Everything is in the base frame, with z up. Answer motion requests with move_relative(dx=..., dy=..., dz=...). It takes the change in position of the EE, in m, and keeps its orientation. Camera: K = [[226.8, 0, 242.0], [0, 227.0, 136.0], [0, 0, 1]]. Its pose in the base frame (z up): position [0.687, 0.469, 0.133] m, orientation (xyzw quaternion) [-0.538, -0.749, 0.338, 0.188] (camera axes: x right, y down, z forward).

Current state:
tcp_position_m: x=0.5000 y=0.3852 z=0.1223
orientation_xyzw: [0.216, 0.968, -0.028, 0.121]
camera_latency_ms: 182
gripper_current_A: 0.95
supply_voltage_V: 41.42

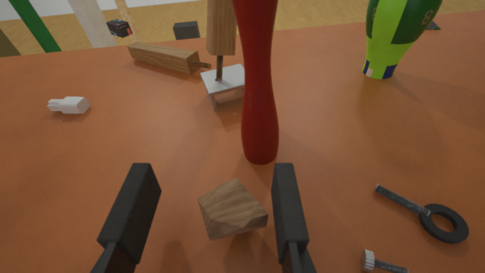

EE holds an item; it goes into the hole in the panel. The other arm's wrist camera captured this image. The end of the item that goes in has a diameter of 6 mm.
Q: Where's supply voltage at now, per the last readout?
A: 41.42 V
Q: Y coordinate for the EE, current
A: 0.3852
